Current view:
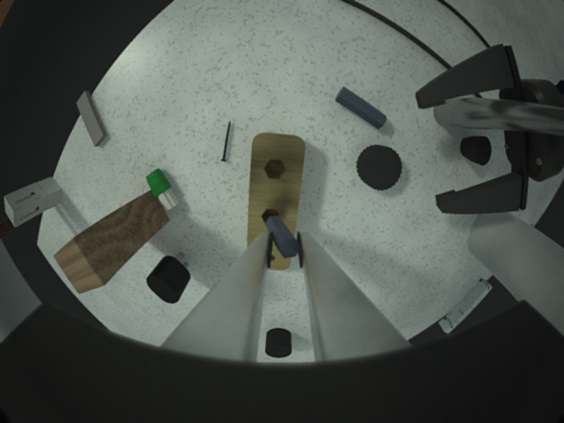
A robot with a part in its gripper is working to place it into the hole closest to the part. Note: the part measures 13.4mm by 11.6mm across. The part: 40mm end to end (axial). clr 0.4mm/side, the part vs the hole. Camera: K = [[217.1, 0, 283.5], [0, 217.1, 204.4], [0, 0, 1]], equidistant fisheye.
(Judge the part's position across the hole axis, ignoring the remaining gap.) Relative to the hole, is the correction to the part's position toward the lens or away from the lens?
Toward the lens

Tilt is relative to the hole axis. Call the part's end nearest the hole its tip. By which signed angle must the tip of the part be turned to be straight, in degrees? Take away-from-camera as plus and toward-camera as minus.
-5°

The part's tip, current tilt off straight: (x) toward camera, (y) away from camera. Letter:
y

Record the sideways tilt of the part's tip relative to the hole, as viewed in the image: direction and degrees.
Left, 14°

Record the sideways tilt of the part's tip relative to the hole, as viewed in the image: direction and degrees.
Left, 14°

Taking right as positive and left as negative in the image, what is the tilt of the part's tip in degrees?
-14°

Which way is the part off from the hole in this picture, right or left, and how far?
Right, 3 mm

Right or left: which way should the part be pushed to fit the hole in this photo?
It should be pushed to the left.

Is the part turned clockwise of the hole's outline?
No.

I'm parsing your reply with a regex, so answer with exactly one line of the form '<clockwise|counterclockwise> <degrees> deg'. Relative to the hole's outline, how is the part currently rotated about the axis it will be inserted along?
counterclockwise 6 deg
